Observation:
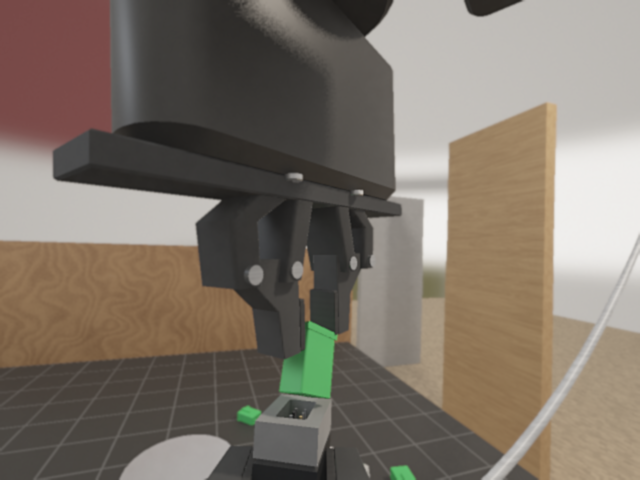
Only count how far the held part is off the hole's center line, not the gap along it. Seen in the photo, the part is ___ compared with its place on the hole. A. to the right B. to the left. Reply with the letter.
A
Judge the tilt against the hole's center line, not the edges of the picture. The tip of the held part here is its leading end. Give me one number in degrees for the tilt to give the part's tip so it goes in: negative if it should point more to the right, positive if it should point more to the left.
-5°
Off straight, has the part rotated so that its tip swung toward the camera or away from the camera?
Toward the camera
